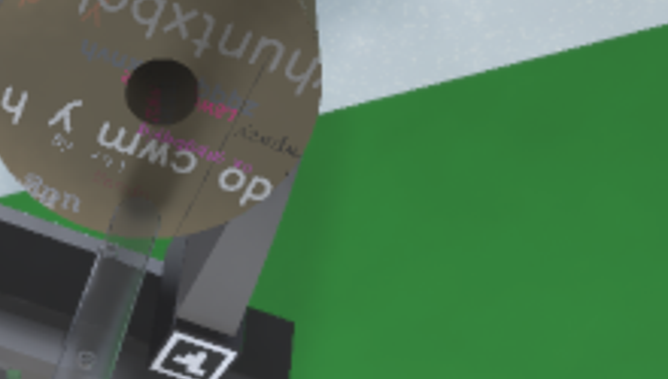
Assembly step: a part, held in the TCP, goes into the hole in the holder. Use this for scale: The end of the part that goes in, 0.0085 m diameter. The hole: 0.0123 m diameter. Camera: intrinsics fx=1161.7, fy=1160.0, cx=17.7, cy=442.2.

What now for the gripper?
Tilt the part's rear end 8° to the right, pivoting on its leading end. Move the part 2 mm to the right and 23 mm toward the viewer. Then slide it straight in.
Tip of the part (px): [138, 215]
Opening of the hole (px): [161, 93]
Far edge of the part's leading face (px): [136, 232]
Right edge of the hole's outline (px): [199, 96]
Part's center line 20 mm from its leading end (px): [114, 284]
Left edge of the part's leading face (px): [117, 211]
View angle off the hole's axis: 29°
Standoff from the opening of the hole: 3 mm
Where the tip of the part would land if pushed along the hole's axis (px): [139, 207]
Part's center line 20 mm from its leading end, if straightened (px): [130, 284]
